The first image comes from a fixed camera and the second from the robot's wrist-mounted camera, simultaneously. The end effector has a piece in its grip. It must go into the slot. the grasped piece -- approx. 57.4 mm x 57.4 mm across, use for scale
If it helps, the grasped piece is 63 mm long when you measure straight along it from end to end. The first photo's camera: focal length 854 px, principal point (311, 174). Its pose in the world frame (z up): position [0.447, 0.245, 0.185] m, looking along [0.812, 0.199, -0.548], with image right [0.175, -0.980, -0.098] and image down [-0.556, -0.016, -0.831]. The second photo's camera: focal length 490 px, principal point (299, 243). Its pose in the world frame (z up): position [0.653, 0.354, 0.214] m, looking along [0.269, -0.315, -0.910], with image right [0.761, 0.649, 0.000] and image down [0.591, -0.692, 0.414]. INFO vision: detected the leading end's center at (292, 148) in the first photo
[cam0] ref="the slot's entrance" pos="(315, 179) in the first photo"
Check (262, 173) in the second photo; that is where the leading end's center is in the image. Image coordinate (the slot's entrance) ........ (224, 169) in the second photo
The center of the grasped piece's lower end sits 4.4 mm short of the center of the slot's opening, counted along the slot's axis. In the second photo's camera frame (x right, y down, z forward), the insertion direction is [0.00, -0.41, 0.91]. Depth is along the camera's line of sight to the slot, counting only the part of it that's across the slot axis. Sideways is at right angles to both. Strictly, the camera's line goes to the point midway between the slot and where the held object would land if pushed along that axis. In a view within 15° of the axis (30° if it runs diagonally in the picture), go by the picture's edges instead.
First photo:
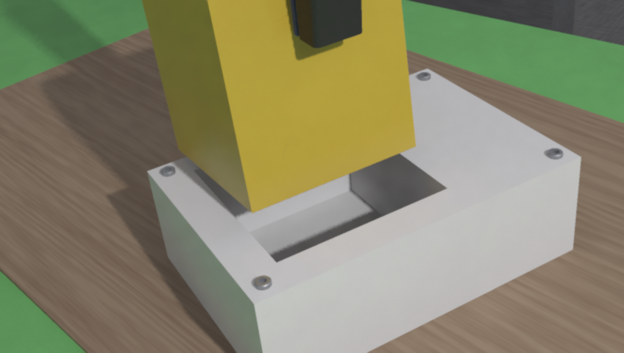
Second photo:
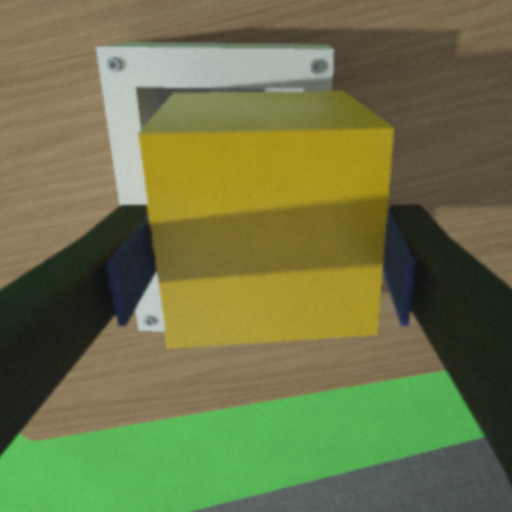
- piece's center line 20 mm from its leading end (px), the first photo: (282, 91)
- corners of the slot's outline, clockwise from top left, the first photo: (193, 170), (345, 113), (447, 188), (276, 262)
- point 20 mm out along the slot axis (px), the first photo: (308, 124)
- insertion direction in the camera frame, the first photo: [0.10, 0.83, 0.55]
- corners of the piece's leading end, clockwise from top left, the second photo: (173, 93), (343, 90), (337, 242), (189, 248)
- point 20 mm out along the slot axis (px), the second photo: (216, 186)
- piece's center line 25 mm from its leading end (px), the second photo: (265, 196)
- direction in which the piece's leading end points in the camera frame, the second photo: [-0.11, -0.42, 0.90]
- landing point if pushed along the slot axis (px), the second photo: (263, 170)
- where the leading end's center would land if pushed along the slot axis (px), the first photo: (293, 159)
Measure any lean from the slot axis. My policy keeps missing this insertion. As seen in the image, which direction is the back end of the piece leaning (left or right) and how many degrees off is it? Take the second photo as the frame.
Right, 5.9 degrees
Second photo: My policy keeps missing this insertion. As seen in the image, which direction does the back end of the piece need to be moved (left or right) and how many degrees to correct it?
Left, 5.9 degrees
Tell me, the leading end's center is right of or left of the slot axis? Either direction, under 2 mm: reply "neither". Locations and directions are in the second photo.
right
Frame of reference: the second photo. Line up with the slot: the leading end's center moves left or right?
left
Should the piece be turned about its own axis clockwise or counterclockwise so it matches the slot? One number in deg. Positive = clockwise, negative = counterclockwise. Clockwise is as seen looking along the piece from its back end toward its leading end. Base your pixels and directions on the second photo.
0.6
